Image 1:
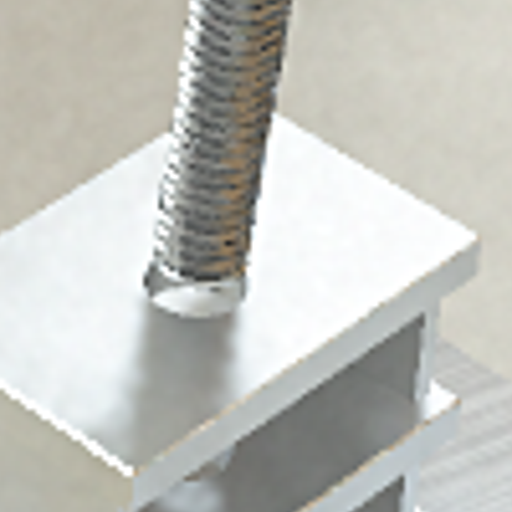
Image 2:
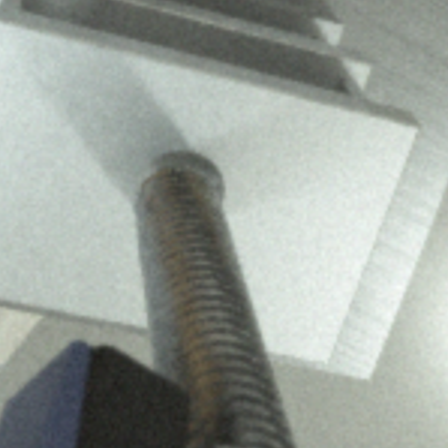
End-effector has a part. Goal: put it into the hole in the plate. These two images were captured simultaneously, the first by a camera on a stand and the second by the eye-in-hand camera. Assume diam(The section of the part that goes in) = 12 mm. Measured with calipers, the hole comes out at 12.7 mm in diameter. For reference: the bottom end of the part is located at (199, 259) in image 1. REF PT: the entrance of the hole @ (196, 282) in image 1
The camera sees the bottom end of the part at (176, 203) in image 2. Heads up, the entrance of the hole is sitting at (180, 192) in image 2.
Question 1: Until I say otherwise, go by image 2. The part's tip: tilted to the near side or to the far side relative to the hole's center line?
far side

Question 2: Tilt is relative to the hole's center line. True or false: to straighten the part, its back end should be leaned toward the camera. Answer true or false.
false
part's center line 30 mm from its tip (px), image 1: (231, 62)
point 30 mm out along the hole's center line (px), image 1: (215, 82)
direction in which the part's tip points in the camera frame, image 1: [-0.12, 0.85, 0.51]
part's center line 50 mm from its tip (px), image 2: (224, 425)
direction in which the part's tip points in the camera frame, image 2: [-0.14, -0.24, 0.96]
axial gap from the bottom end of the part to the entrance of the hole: 3 mm
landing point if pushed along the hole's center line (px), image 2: (174, 193)
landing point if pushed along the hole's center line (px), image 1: (198, 278)
